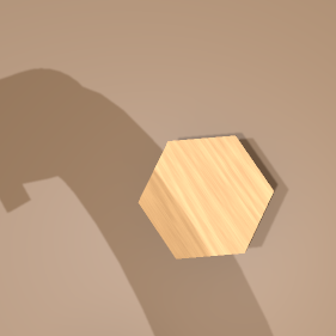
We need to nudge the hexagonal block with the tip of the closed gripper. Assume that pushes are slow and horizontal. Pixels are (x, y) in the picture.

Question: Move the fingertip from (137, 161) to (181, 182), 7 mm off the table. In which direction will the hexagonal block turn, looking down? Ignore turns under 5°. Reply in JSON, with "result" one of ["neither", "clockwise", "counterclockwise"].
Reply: {"result": "neither"}

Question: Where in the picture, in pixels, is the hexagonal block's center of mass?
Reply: (209, 196)

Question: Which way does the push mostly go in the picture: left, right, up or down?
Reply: right
